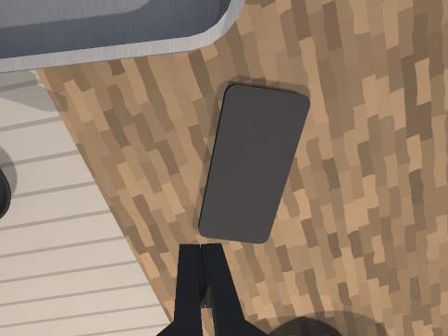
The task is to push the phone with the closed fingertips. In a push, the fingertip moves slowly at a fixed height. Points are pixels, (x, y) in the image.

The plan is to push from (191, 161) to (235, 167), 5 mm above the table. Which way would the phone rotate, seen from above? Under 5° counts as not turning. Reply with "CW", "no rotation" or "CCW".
no rotation
